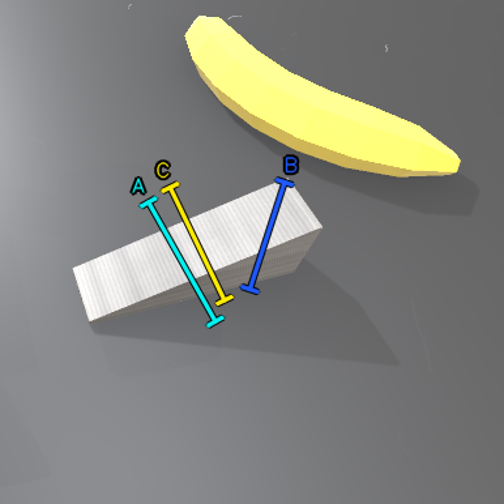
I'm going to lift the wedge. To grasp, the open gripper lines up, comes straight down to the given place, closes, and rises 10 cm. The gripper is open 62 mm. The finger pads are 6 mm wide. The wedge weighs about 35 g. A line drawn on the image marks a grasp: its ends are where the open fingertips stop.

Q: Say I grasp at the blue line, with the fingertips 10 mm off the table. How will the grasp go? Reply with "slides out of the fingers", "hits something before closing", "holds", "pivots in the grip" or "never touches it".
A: slides out of the fingers
